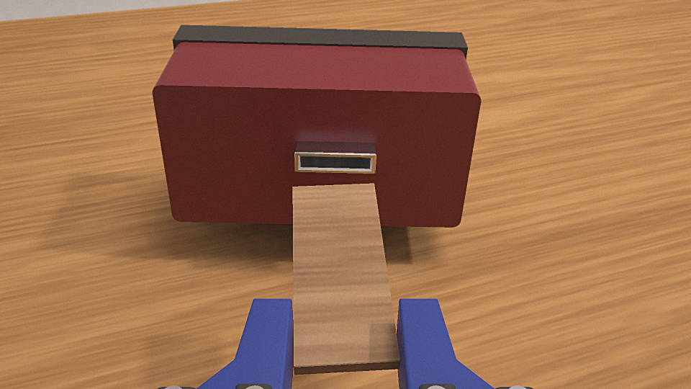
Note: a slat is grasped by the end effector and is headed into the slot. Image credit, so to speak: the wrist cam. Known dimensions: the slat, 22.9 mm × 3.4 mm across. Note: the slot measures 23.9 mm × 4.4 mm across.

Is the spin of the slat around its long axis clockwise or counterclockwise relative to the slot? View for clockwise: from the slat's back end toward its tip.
Counterclockwise
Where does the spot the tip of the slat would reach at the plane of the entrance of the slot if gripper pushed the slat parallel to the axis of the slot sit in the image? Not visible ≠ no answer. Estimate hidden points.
(335,128)
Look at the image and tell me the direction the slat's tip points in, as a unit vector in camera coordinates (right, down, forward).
[-0.07, -0.68, 0.73]
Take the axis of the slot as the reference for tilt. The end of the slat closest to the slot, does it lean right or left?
It leans left.
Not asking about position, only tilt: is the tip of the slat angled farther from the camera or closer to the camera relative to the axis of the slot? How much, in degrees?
Closer, 7°
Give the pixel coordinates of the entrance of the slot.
(335,163)
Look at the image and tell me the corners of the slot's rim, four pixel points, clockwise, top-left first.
(300,157), (370,159), (370,169), (300,168)
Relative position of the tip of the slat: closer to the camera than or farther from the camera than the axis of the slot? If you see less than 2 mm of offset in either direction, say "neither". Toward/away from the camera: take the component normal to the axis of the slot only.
Closer
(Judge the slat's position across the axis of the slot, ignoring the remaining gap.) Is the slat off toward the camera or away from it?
toward
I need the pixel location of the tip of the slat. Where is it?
(333,189)
